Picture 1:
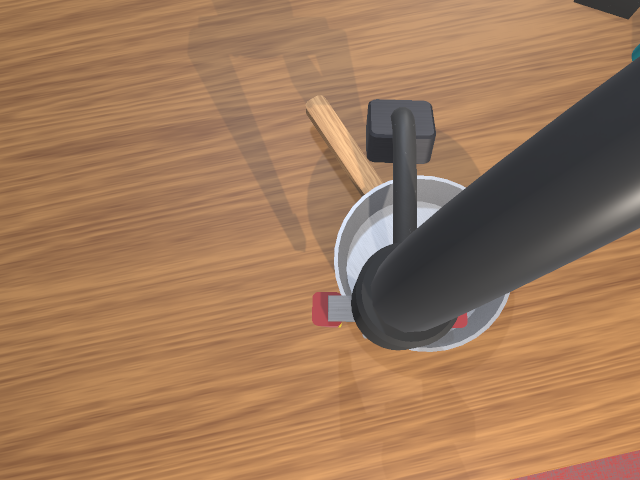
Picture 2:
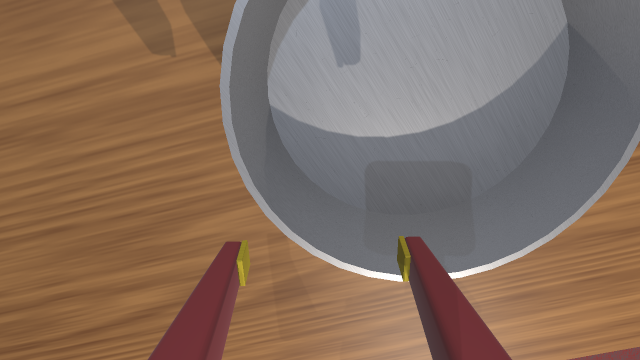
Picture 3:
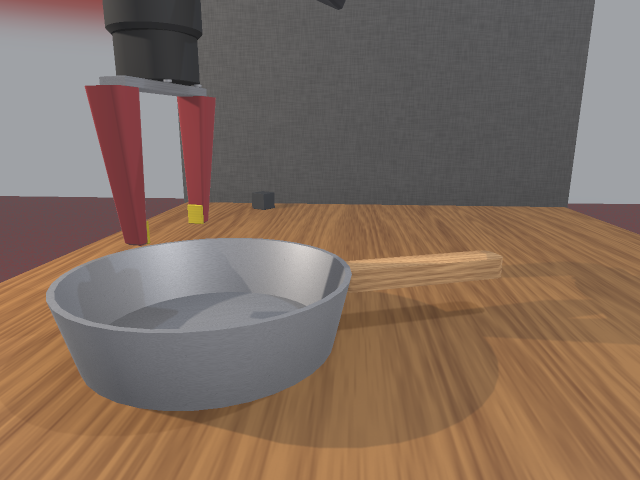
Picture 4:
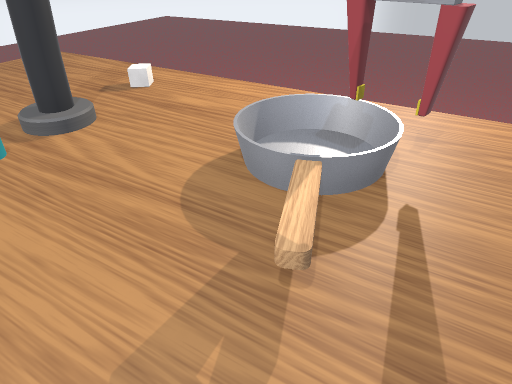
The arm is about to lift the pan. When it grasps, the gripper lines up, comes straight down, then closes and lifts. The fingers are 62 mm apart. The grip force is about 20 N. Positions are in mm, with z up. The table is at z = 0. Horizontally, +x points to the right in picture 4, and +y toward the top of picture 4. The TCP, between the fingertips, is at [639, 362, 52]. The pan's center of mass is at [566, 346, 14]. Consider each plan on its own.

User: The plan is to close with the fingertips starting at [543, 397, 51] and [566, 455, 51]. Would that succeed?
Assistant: No

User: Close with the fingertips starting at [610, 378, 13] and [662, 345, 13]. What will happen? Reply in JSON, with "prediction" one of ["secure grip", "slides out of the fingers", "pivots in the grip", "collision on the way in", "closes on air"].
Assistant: {"prediction": "pivots in the grip"}

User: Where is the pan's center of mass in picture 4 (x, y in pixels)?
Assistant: [313, 149]
